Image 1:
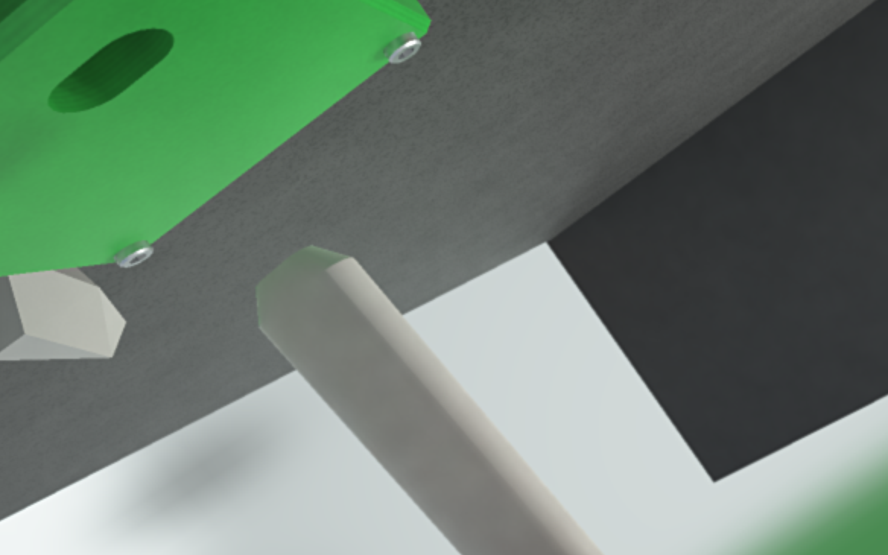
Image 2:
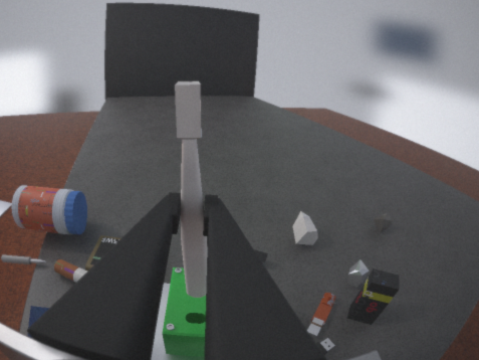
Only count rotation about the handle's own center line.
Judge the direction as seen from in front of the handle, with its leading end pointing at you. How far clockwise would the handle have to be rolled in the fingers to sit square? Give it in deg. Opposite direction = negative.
-1
